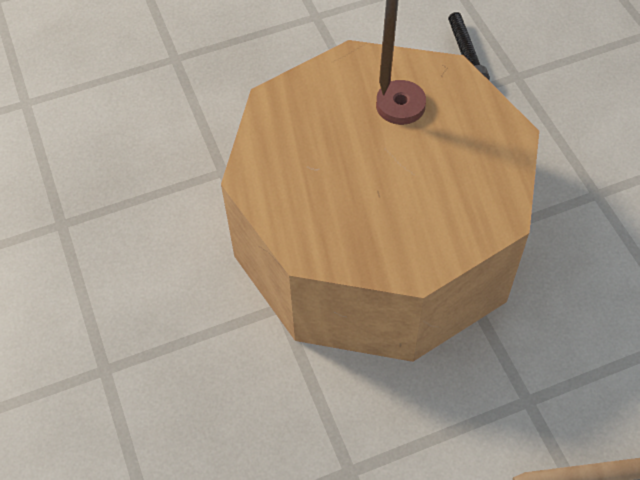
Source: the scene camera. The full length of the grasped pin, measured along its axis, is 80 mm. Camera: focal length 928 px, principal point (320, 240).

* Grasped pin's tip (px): (383, 94)
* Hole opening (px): (401, 98)
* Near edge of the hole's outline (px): (400, 103)
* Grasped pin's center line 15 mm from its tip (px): (388, 40)
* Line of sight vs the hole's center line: 41°
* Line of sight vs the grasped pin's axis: 49°
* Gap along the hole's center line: 4 mm
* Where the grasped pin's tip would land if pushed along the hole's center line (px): (382, 108)
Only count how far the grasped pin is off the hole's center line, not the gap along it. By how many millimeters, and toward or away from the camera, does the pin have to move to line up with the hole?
3 mm away from the camera.
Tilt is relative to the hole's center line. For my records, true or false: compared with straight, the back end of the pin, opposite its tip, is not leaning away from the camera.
False
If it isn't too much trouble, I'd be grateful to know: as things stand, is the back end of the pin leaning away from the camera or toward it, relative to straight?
Away
